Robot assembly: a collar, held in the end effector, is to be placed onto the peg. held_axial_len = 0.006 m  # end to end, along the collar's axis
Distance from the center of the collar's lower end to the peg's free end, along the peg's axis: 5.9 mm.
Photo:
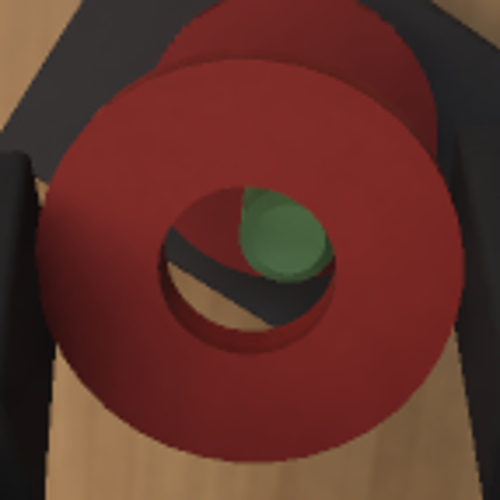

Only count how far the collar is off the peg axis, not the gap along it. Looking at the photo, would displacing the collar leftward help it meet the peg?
No
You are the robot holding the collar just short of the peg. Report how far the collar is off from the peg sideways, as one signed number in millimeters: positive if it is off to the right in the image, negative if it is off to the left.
-3.8 mm
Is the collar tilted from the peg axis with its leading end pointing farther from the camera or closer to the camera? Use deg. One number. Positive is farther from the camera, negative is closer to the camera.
-1.3
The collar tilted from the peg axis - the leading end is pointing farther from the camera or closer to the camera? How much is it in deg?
closer, 1.3 deg
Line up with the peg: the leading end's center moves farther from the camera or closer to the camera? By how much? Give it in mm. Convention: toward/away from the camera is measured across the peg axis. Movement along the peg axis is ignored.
farther, 0.5 mm
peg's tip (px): (289, 239)
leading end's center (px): (251, 251)
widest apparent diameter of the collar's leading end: 410 px
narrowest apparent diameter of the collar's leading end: 385 px
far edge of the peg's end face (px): (287, 273)
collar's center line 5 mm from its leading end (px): (247, 269)
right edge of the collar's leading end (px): (457, 262)
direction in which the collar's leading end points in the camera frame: [0.03, -0.32, 0.95]
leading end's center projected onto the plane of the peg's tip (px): (252, 233)
